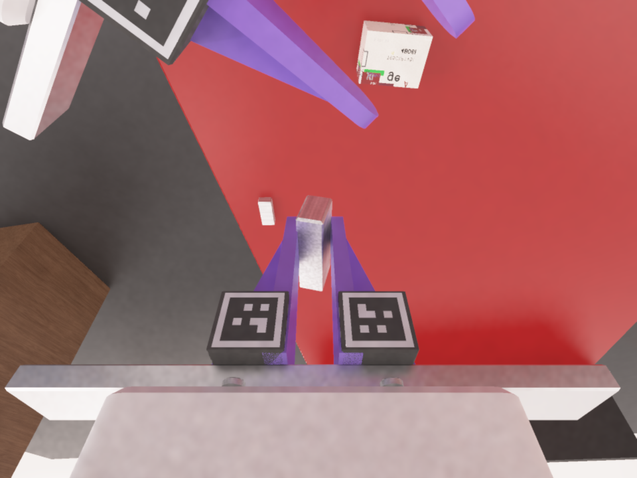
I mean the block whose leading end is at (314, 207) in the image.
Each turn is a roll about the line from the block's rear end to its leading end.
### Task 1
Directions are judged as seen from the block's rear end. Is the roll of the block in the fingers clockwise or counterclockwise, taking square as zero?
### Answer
Counterclockwise
